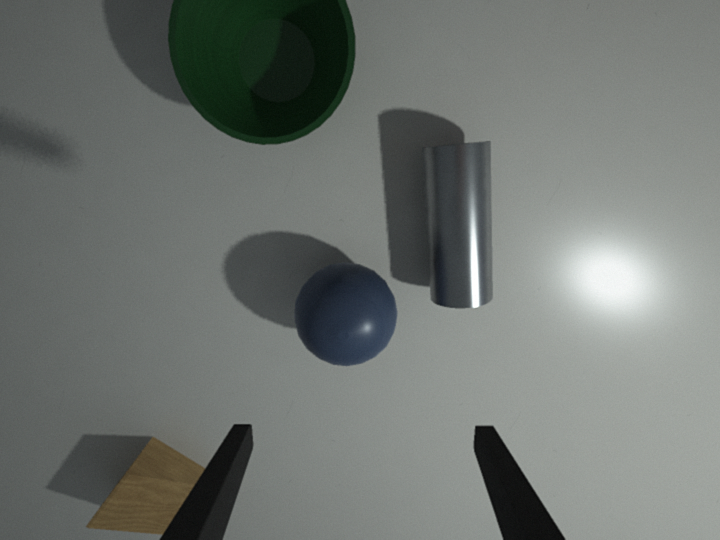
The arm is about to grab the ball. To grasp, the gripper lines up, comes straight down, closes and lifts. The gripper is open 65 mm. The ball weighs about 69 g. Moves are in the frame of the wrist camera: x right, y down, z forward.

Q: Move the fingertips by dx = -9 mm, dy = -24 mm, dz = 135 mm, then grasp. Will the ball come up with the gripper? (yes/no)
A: yes
